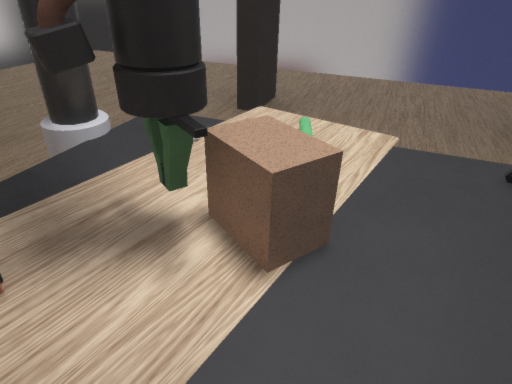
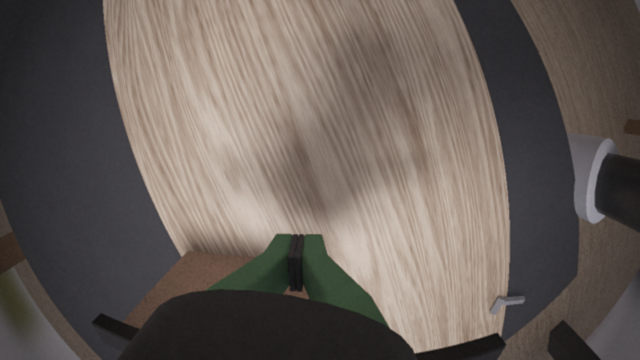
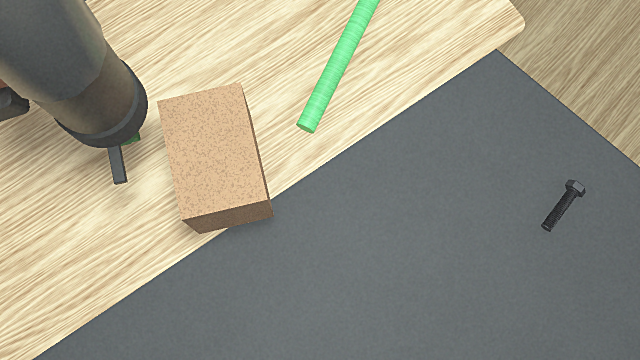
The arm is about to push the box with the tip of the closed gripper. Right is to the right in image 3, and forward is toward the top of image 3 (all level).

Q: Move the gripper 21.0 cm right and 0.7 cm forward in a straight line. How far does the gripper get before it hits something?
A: About 2.5 cm
